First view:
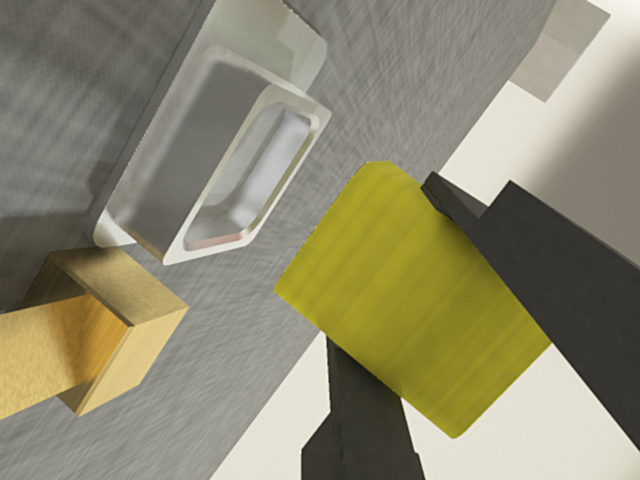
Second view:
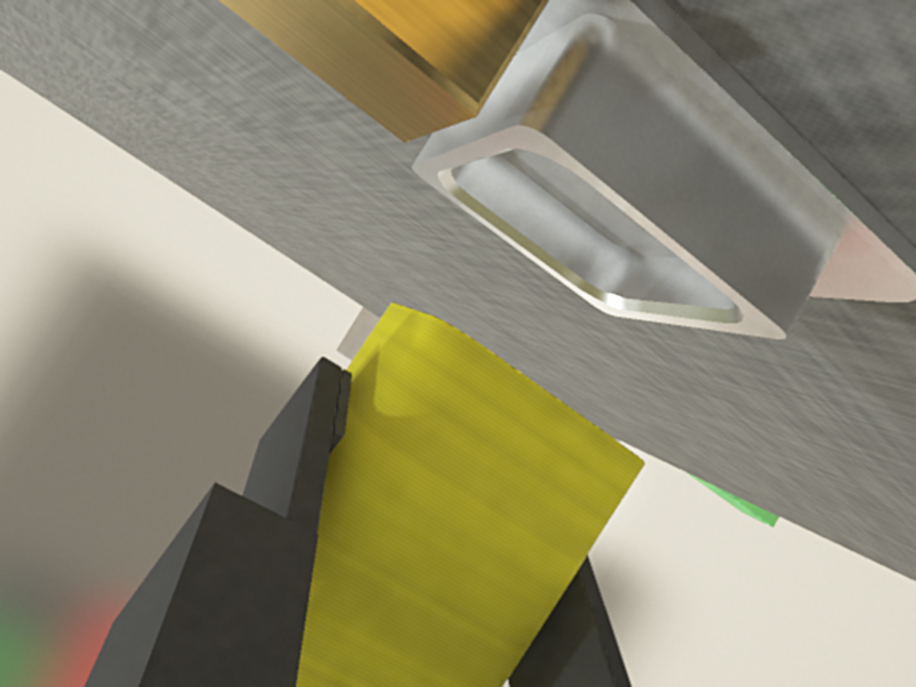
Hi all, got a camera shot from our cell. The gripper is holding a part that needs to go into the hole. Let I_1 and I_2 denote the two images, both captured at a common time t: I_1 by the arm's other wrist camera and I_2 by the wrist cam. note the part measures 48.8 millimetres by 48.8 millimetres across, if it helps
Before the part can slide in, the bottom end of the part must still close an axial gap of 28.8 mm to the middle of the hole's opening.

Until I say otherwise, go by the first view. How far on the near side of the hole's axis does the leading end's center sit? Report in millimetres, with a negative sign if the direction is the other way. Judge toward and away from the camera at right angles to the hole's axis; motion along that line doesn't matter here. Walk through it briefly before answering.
The first view: leading end at (335, 222), hole at (257, 180)
The second view: leading end at (508, 376), hole at (577, 244)
Let g be the gap along the axis, d the offset away from the first view's camera, and s the offset downward in the first view
s ≈ -4.4 mm
In the first view it looks 27.9 mm out along the axis: 0.94 g + 0.35 d = 27.9
In the second view it looks 1.8 mm across the axis (right is positive): -0.62 d - 0.79 s = 1.8
Solving: g = 28.7 mm, d = 2.7 mm
Final answer: -2.7
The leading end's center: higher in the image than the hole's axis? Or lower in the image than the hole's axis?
higher
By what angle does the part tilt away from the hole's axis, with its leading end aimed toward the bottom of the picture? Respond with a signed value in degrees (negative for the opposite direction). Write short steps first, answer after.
Leading end at (335, 222)
50 mm back along its center line: (460, 320)
If it were straight, that would be at (463, 317)
The difference has a component of 4.1 px toward the bottom of the picture
At about 3.25 px/mm, that's 4.1 / 3.25 = 1.3 mm
Its rear end leans asin(1.3 / 50) = 1° that way, so its leading end points toward the top of the picture
Final answer: -1
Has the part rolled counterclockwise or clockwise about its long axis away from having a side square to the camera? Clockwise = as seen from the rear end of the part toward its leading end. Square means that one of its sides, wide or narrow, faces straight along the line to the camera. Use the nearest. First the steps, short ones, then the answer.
Across its leading end, its midline runs from (294, 278) to (379, 160)
Square to the camera, that would run from (288, 280) to (381, 162)
So it's rolled about 15° counterclockwise
Final answer: counterclockwise
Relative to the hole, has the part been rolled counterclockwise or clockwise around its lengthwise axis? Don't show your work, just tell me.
counterclockwise
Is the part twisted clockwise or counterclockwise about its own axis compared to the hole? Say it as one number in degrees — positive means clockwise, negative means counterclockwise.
-2
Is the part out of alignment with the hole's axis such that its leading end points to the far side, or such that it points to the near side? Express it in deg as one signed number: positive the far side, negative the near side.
-2
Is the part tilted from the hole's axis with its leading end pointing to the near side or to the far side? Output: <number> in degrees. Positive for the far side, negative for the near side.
-2
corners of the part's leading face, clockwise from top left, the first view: (362, 161), (392, 159), (316, 263), (265, 297)
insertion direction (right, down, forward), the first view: [-0.78, -0.59, 0.19]
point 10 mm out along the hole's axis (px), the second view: (551, 287)
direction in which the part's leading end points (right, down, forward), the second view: [0.56, -0.83, 0.06]
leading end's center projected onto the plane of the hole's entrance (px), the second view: (581, 254)
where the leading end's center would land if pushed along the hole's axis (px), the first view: (267, 171)
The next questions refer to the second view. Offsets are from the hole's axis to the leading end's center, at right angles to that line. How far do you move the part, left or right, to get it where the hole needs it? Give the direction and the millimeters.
1.7 mm left
